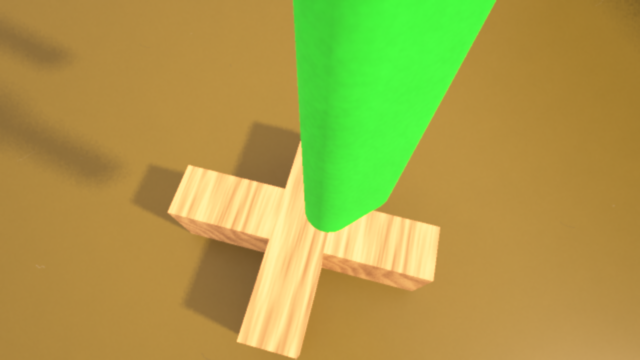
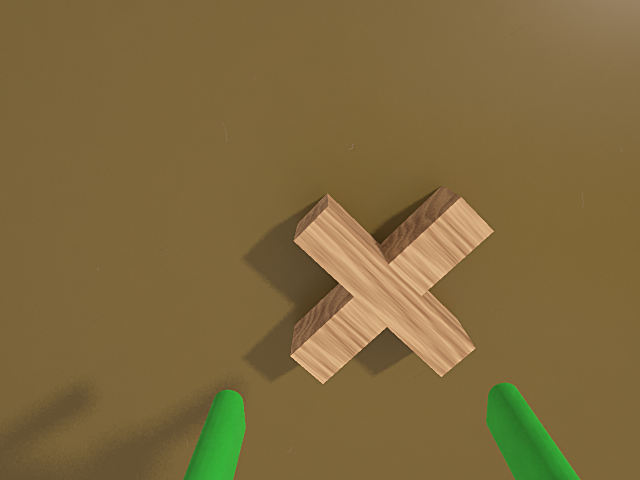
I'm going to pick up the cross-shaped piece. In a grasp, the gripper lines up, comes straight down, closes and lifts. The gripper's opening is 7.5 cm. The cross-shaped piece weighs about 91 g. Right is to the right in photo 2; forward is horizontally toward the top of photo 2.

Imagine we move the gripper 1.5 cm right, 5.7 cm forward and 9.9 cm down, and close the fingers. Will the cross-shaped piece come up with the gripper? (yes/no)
no

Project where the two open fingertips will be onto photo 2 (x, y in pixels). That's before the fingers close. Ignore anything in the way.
[304, 182] and [459, 177]

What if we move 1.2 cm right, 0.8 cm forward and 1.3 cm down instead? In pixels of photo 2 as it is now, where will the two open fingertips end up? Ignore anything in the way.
[286, 366] and [512, 360]
